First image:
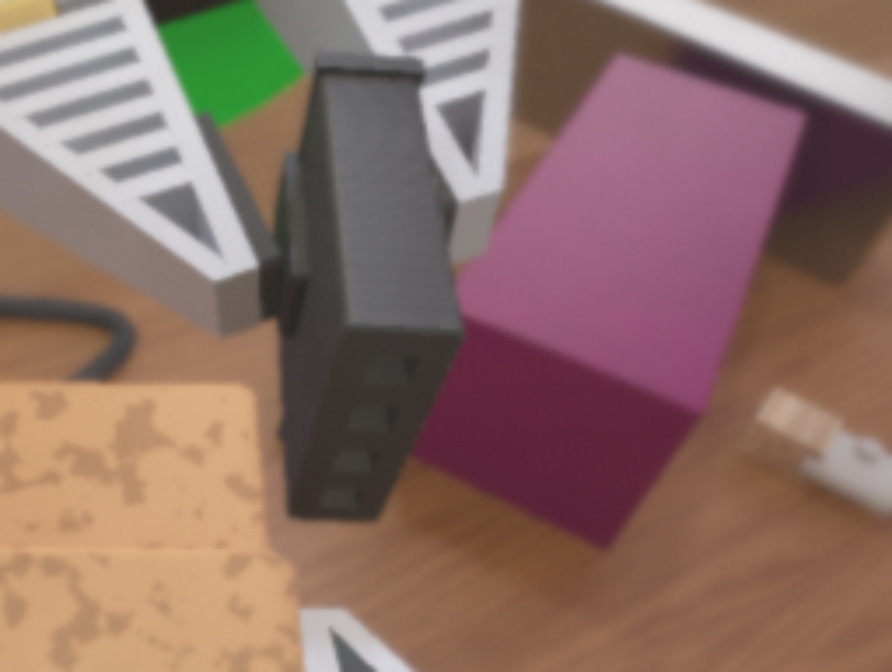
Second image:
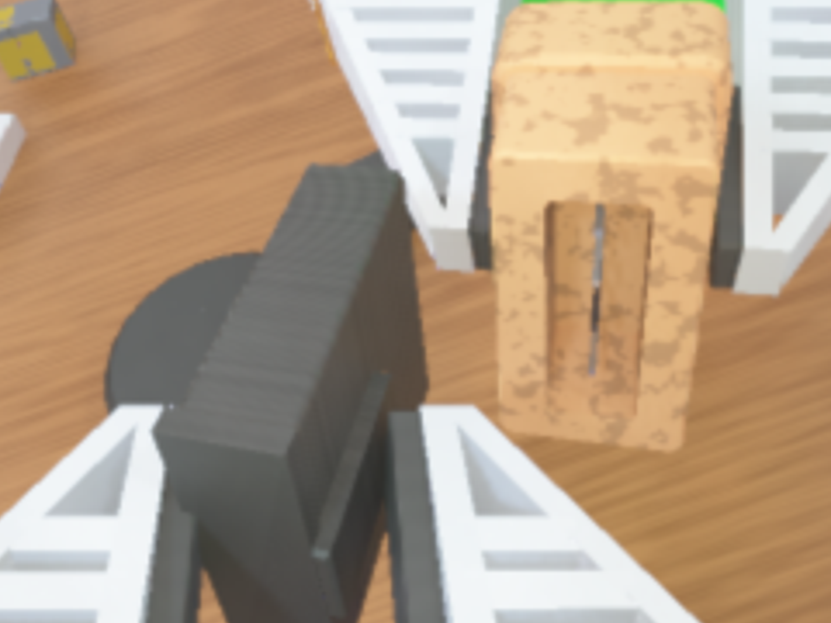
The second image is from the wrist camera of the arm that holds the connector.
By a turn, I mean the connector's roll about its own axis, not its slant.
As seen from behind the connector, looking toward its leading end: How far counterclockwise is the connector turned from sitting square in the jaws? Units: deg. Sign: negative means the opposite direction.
10
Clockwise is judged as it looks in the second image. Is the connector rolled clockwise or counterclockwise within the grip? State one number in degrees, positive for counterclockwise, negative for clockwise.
10
